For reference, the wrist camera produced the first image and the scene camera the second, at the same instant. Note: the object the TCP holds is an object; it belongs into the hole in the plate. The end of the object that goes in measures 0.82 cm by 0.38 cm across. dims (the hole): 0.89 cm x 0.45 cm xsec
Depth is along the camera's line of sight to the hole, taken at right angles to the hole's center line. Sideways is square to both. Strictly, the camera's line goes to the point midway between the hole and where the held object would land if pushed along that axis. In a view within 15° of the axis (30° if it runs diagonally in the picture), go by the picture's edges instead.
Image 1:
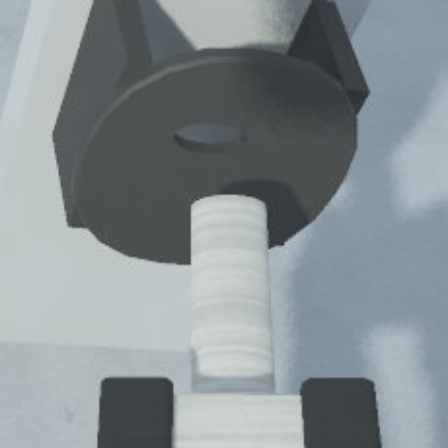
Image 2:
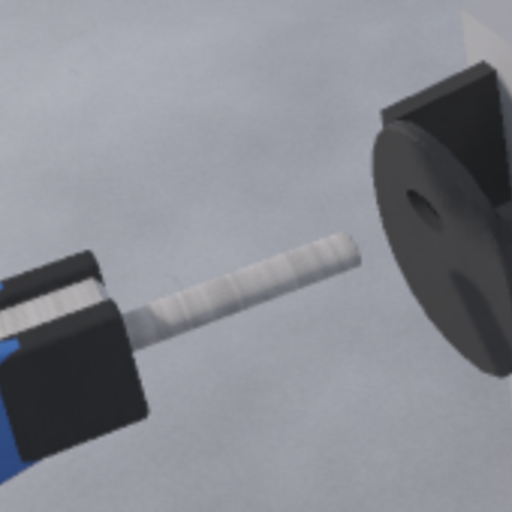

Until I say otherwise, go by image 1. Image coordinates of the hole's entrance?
[211, 139]
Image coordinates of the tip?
[228, 206]
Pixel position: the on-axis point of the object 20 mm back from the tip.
[232, 348]
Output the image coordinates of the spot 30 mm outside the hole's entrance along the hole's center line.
[268, 348]
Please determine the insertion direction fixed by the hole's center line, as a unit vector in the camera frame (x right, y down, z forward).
[-0.16, -0.83, 0.54]
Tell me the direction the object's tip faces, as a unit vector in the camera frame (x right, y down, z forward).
[0.03, -0.81, 0.58]
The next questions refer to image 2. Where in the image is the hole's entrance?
[425, 211]
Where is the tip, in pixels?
[352, 248]
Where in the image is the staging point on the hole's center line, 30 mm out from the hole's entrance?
[211, 323]
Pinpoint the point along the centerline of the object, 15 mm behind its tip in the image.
[235, 292]
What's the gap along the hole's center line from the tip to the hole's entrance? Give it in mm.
11 mm
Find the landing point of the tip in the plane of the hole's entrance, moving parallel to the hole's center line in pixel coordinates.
[424, 210]
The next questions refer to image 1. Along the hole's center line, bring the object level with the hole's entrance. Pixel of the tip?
[209, 138]
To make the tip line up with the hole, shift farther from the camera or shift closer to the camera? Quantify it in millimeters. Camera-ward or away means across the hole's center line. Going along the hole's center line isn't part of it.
0 mm
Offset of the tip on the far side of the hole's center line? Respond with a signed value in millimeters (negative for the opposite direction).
0
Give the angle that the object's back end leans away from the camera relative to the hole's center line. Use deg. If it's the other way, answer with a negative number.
-5.3
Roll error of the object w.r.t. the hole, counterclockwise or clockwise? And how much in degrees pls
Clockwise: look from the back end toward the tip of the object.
18.1° counterclockwise
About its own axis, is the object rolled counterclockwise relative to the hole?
Yes
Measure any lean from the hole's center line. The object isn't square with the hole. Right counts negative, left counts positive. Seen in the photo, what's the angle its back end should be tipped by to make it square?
-9.6°
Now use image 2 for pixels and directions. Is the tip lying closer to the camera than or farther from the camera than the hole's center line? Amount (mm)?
0 mm
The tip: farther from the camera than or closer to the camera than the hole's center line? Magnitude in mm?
0 mm
